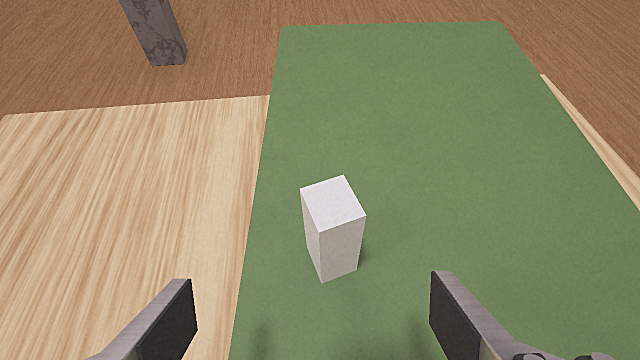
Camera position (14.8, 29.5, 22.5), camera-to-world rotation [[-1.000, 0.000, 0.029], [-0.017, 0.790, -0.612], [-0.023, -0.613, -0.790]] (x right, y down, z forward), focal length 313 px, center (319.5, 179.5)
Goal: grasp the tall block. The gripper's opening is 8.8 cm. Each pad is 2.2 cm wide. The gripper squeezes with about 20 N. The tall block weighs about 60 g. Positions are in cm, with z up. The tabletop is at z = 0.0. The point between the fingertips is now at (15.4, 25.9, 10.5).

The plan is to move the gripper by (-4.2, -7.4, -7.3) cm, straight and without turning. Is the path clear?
No.

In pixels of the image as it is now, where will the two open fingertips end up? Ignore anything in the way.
(317, 226) and (442, 223)

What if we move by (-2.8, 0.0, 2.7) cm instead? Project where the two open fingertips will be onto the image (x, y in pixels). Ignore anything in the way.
(256, 279) and (546, 270)

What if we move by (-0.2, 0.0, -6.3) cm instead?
(237, 339) and (402, 334)

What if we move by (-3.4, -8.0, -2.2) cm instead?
(301, 175) and (451, 170)

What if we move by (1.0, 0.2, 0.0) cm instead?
(167, 310) and (404, 303)

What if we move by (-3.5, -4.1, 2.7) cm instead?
(288, 174) and (517, 166)

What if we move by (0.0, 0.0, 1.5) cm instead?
(179, 291) and (440, 283)

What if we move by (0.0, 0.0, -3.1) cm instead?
(218, 325) and (412, 319)

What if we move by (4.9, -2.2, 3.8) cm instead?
(24, 197) and (293, 188)
